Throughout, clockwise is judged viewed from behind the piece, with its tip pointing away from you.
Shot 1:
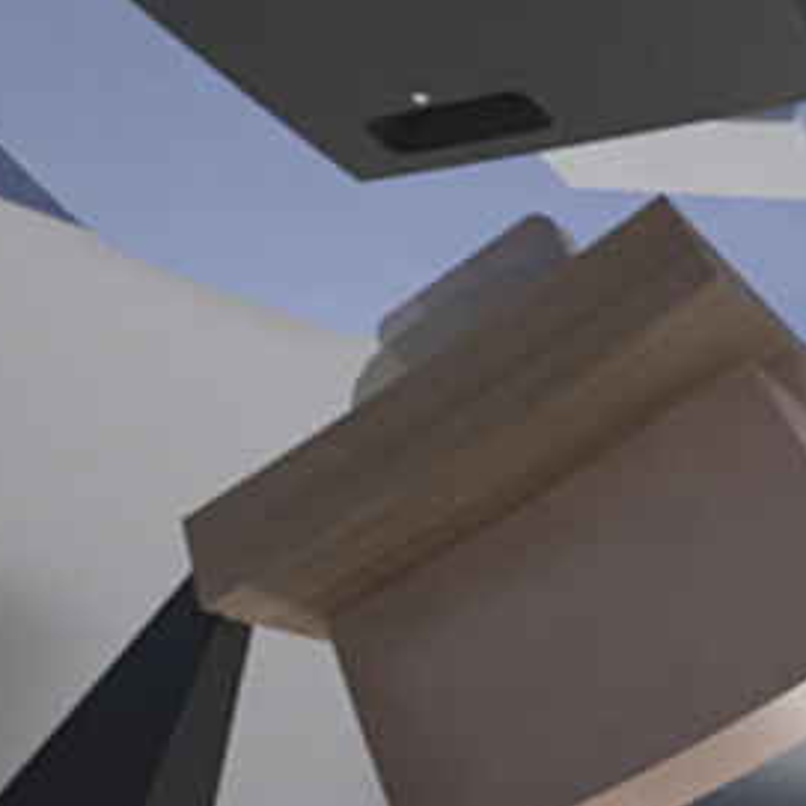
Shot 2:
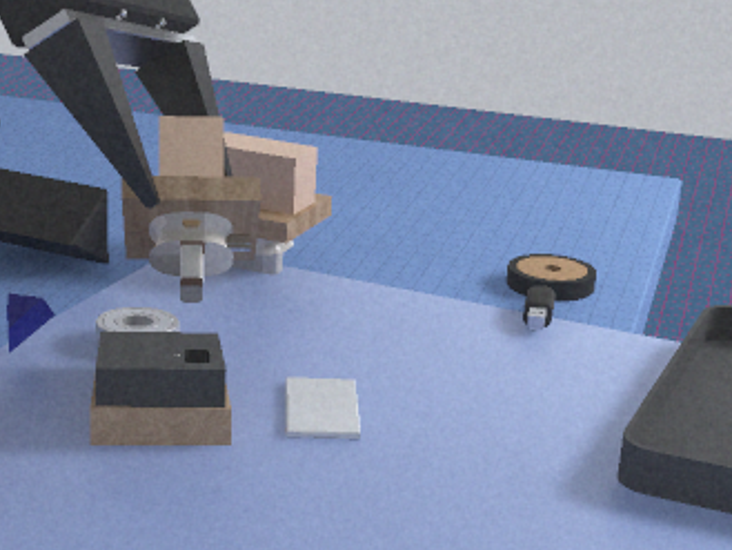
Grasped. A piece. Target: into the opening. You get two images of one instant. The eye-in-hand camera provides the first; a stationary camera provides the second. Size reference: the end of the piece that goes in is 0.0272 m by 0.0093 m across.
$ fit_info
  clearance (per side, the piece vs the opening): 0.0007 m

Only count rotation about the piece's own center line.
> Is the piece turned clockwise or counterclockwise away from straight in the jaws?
counterclockwise
